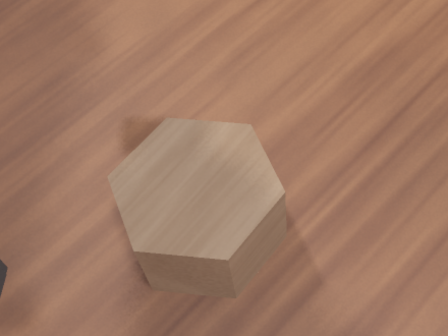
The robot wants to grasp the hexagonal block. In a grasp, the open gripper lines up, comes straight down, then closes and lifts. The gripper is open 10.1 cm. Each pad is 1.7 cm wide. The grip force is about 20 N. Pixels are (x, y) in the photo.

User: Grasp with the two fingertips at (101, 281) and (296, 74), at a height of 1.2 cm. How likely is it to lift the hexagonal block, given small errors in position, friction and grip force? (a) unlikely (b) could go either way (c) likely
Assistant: b
